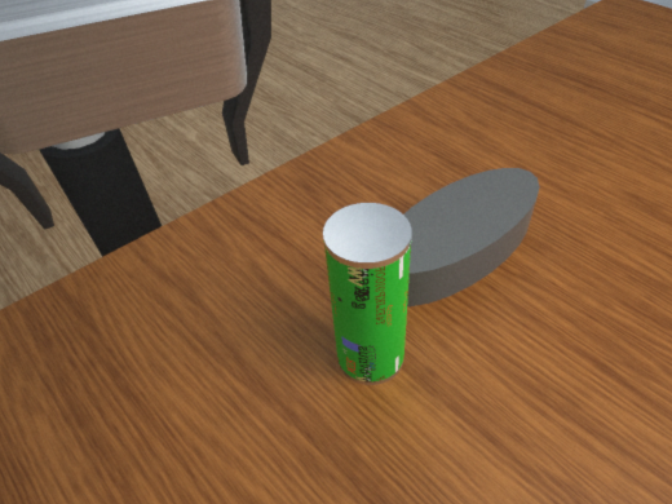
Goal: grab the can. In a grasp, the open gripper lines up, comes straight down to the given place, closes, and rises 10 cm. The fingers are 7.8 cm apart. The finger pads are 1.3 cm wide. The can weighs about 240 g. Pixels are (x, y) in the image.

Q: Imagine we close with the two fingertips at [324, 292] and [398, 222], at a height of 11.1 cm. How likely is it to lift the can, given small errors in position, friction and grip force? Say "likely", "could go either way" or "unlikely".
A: likely
